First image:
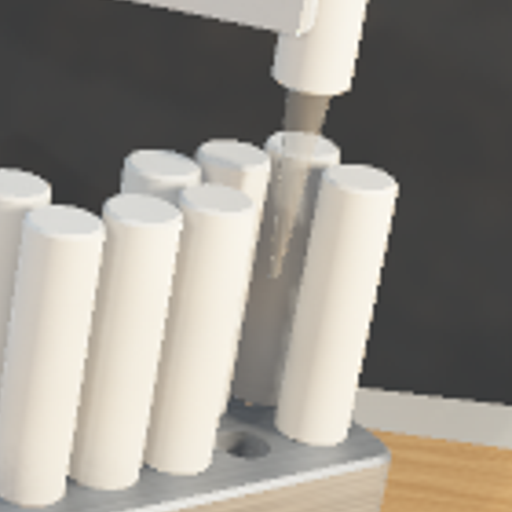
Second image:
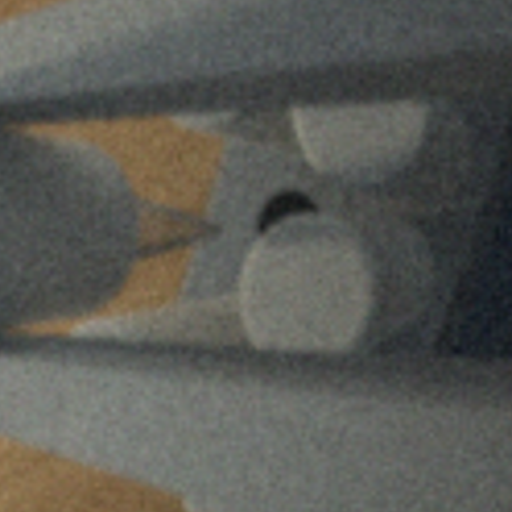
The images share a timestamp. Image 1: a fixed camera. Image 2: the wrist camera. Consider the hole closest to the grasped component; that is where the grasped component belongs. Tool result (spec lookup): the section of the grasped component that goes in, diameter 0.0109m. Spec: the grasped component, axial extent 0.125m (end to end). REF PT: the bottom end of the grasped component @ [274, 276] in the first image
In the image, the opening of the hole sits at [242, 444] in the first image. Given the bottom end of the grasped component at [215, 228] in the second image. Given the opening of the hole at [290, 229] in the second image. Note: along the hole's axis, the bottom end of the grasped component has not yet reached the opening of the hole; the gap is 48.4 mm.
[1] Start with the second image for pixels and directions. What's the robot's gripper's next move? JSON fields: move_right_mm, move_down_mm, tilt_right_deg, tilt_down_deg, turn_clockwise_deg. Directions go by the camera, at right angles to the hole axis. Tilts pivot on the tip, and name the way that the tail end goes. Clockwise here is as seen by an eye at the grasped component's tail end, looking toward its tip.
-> {"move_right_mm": 0.0, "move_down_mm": -0.1, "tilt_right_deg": 0, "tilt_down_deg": 0, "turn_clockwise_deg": 0}
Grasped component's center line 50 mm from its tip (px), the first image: [308, 90]
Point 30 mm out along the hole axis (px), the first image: [261, 341]
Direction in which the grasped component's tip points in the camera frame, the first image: [-0.09, 0.91, 0.40]
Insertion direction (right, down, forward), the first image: [-0.09, 0.91, 0.40]
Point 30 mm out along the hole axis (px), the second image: [248, 228]
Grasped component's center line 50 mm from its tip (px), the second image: [75, 228]
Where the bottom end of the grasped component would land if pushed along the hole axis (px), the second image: [290, 229]
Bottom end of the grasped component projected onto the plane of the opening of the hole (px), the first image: [242, 444]
